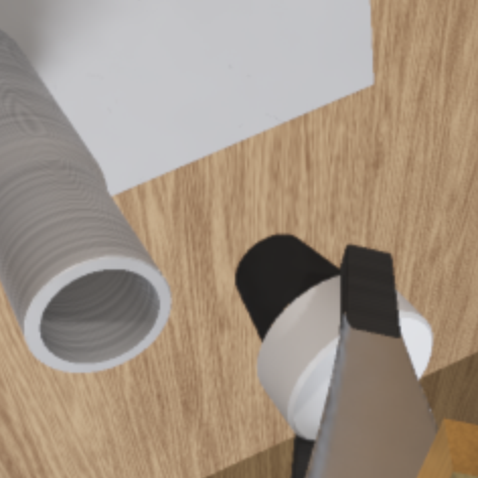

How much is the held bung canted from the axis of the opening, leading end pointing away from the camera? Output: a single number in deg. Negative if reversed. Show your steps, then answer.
If it were straight, the held bung would be seen about 47° from end-on
It's seen about 47° from end-on
Its tail end leans 47 - 47 = 0°
=> 0

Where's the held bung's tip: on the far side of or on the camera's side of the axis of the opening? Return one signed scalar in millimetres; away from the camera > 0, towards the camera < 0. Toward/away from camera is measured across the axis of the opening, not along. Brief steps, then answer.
Leading end at (271, 268), opening at (102, 318)
Gap along the axis ≈ 2.4 mm
Pushed straight in, it lands at (267, 262)
Its miss has a component of 43.2 px away from the camera
Scale that way ≈ 2.84 px/mm
Offset = 43.2 / 2.84 = 15.2 mm
=> +15.2
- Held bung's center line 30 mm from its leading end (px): (330, 340)
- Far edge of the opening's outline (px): (130, 349)
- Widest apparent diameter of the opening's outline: 125 px
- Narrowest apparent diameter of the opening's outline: 88 px
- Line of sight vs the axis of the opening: 44°
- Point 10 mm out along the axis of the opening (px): (116, 345)
